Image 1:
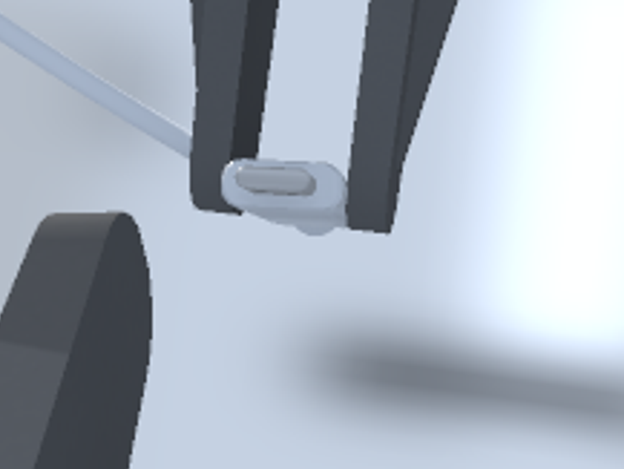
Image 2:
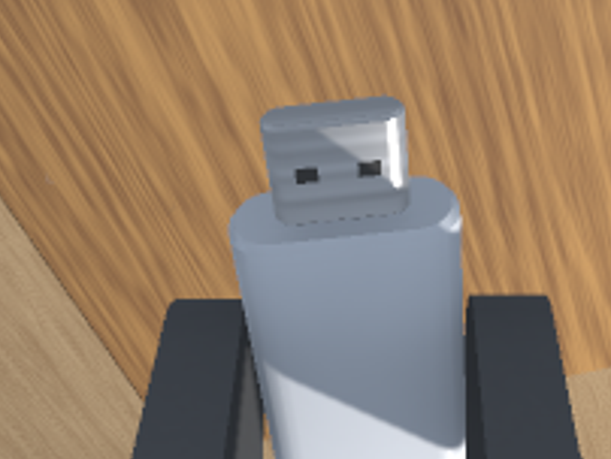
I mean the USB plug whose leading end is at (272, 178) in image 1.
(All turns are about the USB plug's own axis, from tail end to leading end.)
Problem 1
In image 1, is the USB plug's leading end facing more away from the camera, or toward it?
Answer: toward
